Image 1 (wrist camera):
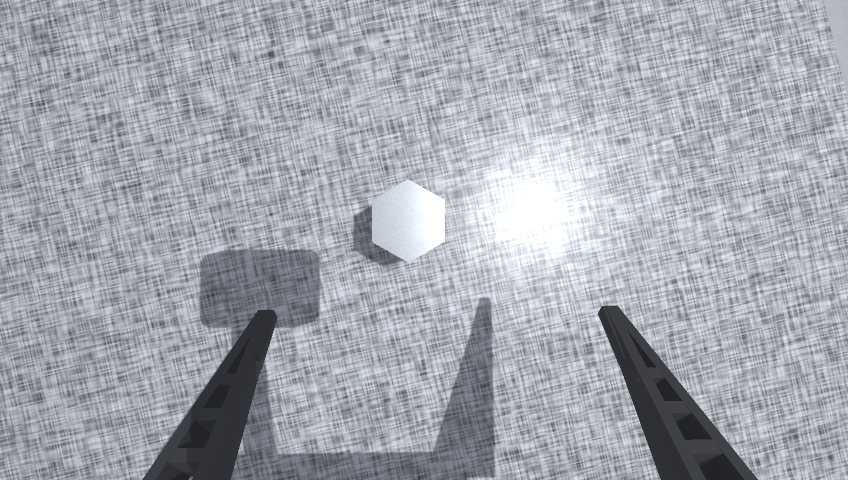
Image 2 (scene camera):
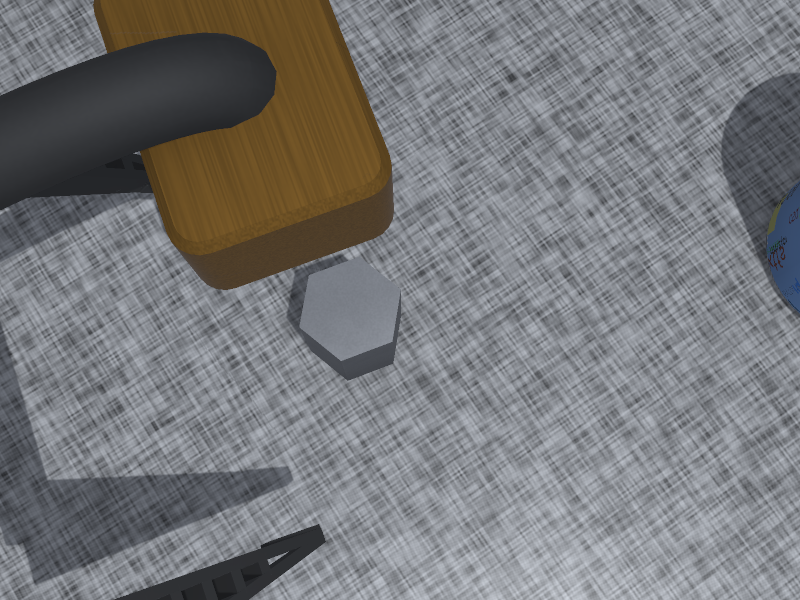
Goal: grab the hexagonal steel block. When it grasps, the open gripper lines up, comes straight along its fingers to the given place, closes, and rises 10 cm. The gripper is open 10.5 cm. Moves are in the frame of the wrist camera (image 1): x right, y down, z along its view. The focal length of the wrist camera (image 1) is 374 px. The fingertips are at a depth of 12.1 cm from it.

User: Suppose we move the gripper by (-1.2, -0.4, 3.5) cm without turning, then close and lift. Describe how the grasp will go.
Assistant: The fingers miss it, and close on air.
